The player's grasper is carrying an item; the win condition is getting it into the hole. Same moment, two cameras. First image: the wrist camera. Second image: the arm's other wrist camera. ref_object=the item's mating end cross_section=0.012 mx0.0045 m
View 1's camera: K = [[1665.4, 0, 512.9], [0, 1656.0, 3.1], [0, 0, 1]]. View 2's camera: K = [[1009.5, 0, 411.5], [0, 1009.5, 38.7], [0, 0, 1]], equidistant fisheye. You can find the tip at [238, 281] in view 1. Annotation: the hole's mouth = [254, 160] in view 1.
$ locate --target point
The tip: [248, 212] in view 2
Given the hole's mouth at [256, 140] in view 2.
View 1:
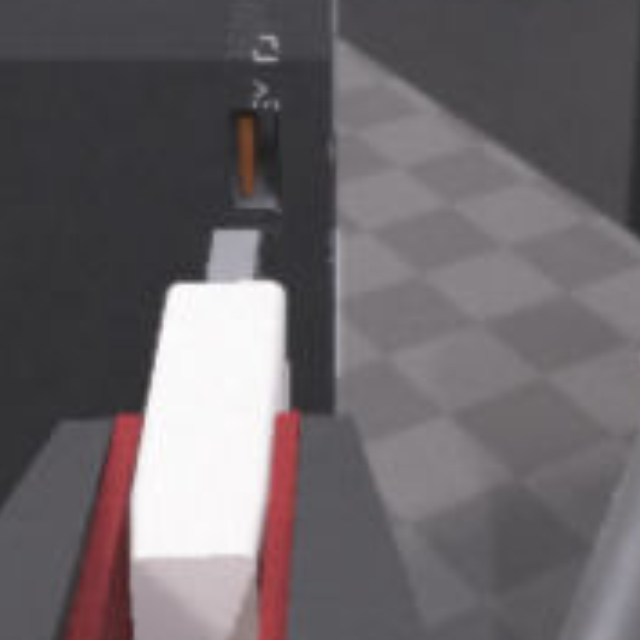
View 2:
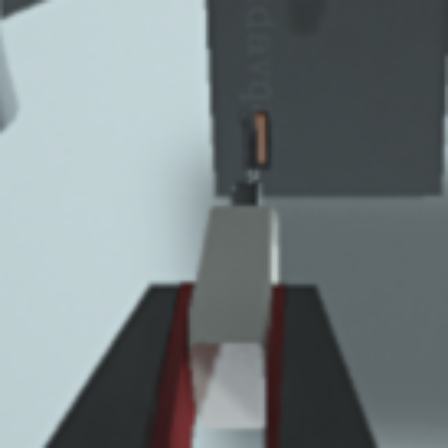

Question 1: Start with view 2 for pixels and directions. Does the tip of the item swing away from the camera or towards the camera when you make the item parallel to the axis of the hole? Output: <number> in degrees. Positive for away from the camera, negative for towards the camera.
-2
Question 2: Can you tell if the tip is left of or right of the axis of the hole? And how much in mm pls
0.0 mm
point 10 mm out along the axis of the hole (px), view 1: [249, 202]
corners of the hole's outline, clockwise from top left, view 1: [231, 111], [275, 111], [276, 208], [234, 208]
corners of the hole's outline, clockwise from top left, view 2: [242, 111], [268, 111], [270, 169], [245, 169]
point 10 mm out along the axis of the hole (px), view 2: [253, 166]
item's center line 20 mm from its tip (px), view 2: [240, 277]
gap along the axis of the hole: 25.9 mm
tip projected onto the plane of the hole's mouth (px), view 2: [256, 140]
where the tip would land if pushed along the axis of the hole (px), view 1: [254, 160]
